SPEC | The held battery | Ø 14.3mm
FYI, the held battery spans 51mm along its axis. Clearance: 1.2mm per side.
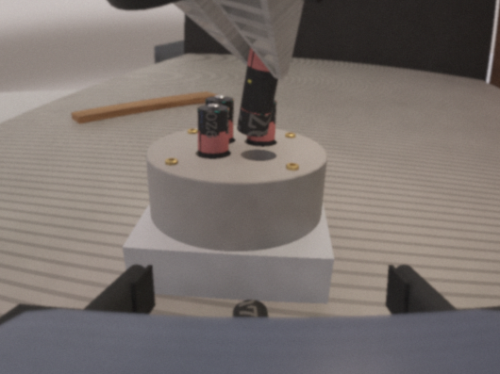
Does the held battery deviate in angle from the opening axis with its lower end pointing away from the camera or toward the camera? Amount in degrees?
Away, 7°
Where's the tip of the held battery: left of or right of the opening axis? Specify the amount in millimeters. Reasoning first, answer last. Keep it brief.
Lower end at [252, 131], opening at [258, 155]
Gap along the axis ≈ 11.2 mm
Pushed straight in, it lands at [251, 154]
Its miss has a component of 7.3 px left
Scale that way ≈ 2.16 px/mm
Offset = 7.3 / 2.16 = 3.4 mm
Answer: Left, 3.4 mm
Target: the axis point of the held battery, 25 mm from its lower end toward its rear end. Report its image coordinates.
[261, 79]
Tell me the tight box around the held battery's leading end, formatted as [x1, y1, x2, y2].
[236, 124, 267, 137]
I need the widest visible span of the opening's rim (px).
36 px
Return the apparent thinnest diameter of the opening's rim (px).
12 px
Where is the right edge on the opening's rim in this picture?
[276, 155]
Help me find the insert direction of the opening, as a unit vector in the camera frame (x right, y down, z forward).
[-0.04, 0.90, 0.44]
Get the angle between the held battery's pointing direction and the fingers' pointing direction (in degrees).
43°
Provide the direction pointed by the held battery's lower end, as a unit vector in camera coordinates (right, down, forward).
[-0.18, 0.83, 0.53]
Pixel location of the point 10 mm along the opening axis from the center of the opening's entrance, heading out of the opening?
[259, 134]
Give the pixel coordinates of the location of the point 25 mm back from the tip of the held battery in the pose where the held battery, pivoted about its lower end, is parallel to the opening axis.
[253, 76]
